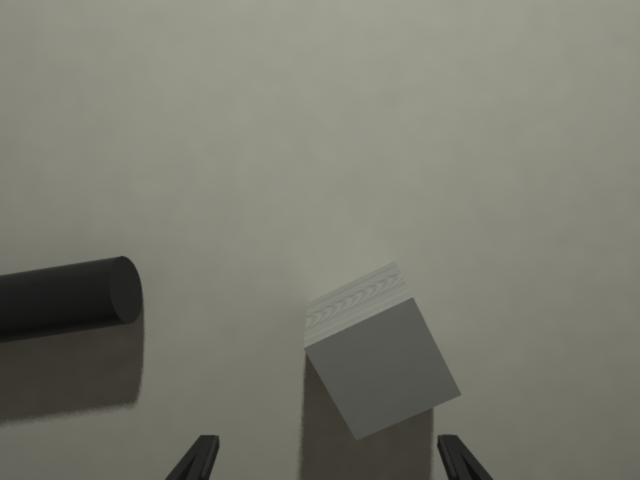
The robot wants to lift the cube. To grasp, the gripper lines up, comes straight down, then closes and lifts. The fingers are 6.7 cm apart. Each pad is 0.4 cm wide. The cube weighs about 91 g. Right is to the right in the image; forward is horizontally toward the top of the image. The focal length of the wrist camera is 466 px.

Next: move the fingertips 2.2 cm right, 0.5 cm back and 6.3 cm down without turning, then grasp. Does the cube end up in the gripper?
Yes

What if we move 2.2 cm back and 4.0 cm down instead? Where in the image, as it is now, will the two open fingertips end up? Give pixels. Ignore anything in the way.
[245, 421] and [411, 421]

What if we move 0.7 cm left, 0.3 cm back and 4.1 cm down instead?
[225, 377] and [395, 377]

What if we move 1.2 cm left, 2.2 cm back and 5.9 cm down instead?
[224, 393] and [375, 393]
